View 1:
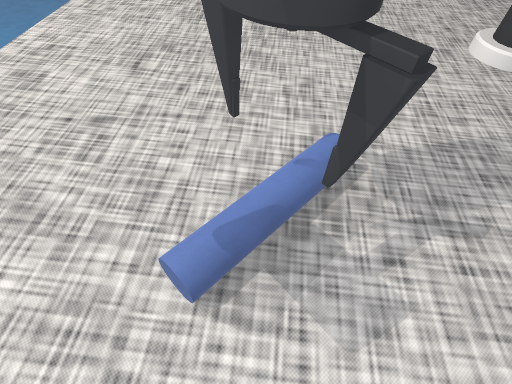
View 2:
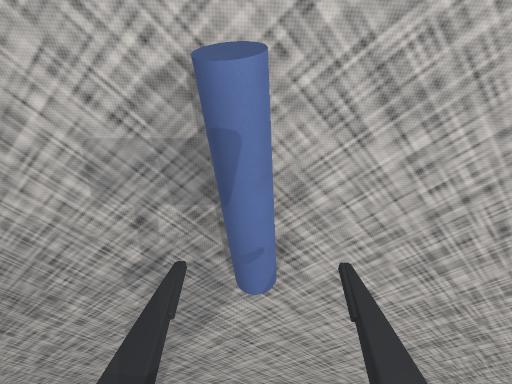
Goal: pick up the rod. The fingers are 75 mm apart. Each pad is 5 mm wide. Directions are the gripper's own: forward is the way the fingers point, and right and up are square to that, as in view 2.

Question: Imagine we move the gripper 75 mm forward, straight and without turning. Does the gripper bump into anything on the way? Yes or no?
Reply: Yes

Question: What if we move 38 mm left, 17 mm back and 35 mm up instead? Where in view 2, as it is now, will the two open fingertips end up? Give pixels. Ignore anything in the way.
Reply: (60, 242) and (261, 243)
